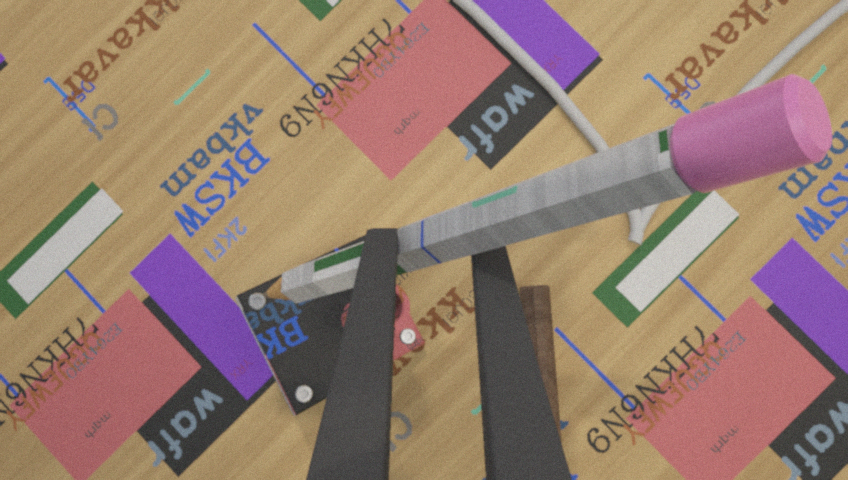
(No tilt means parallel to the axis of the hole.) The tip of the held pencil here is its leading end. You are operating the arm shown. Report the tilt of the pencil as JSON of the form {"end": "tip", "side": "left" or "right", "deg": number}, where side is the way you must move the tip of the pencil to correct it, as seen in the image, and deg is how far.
{"end": "tip", "side": "right", "deg": 21}

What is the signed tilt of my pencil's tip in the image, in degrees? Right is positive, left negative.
-21°

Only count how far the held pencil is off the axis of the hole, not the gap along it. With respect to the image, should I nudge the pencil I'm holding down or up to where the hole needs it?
down

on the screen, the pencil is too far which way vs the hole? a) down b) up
b

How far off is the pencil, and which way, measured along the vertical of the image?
1 mm toward the top

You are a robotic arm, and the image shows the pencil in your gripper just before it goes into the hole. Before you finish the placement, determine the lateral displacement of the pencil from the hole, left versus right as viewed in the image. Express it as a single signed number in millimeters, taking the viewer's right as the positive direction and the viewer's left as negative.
-38 mm
